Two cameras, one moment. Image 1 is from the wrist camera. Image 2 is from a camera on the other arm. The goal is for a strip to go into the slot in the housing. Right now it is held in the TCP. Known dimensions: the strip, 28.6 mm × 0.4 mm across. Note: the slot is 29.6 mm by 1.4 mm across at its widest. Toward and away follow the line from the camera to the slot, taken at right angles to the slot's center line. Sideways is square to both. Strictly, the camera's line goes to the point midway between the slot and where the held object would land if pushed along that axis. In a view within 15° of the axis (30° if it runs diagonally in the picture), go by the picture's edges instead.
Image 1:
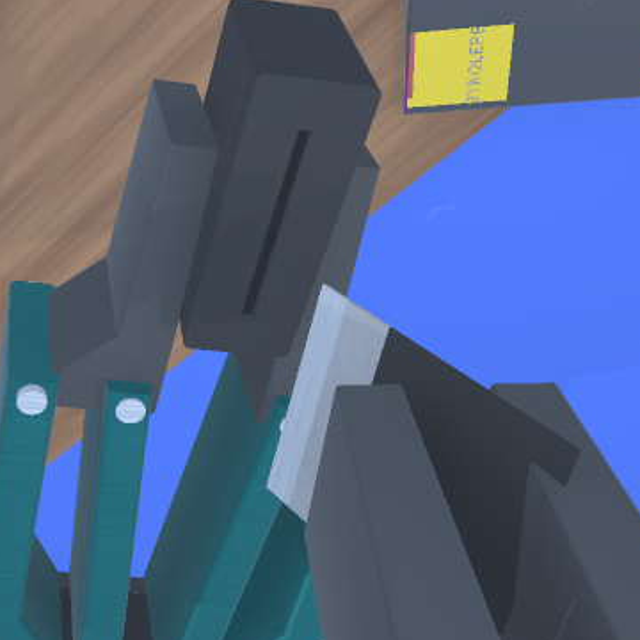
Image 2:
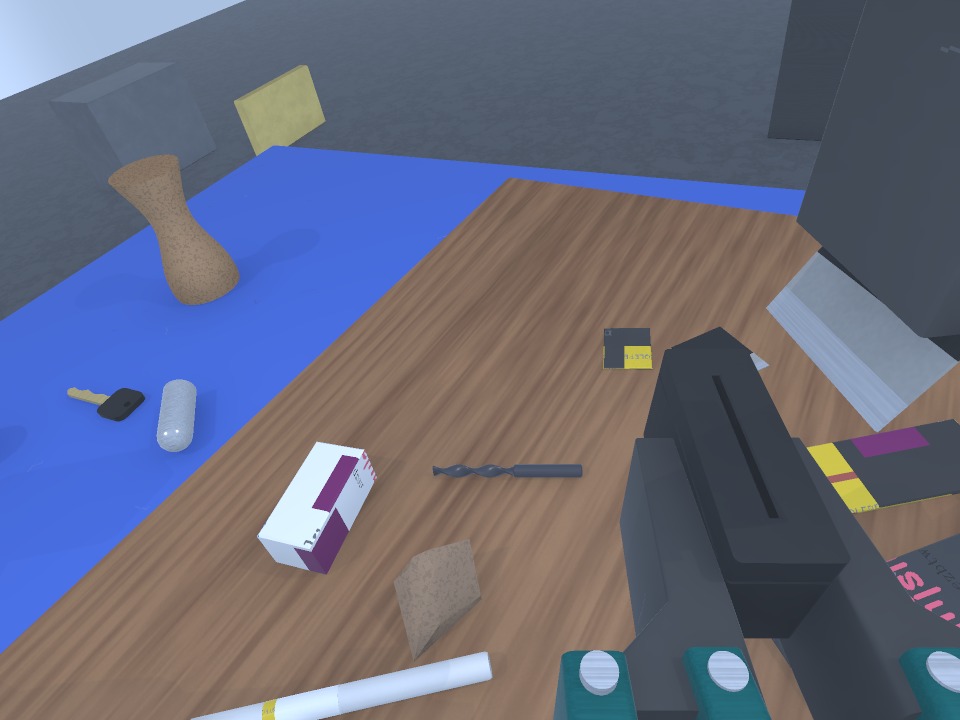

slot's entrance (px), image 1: (274, 229)
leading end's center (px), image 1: (294, 390)
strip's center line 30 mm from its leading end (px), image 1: (503, 552)
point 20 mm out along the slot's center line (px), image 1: (304, 327)
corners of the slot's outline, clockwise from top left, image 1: (300, 131), (310, 132), (251, 315), (242, 314)
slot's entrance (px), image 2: (742, 437)
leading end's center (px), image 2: (812, 360)
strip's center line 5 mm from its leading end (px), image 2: (843, 329)
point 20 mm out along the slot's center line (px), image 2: (782, 342)
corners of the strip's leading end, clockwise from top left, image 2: (768, 310), (770, 311), (873, 427), (870, 426)
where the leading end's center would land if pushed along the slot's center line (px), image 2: (757, 473)
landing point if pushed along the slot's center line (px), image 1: (261, 272)
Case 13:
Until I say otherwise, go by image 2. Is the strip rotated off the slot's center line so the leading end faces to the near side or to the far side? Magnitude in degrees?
near side, 25.3°
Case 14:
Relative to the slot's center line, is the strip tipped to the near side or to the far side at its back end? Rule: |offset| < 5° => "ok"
far side
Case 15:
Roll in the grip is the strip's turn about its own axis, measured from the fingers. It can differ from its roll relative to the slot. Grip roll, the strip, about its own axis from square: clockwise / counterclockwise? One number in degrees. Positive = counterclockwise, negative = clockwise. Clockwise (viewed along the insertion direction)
-9.2
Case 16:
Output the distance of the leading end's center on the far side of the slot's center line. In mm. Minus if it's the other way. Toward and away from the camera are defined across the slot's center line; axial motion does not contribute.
-6
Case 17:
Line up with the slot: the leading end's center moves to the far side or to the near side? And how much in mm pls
far side, 6 mm
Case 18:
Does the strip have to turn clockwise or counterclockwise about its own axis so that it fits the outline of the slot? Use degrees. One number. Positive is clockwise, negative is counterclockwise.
-2.6
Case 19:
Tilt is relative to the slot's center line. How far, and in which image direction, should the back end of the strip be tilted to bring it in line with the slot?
18.6° to the left
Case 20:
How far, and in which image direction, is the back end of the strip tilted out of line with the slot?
18.6° to the right
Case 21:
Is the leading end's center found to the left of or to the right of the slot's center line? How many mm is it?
right, 4 mm
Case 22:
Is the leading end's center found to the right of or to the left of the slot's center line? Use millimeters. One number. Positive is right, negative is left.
+4
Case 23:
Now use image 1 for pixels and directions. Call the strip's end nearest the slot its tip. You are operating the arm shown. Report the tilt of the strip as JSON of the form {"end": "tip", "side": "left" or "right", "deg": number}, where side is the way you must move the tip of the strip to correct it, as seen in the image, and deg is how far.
{"end": "tip", "side": "right", "deg": 30.5}
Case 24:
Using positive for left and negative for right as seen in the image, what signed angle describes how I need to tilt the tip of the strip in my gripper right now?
-30.5°
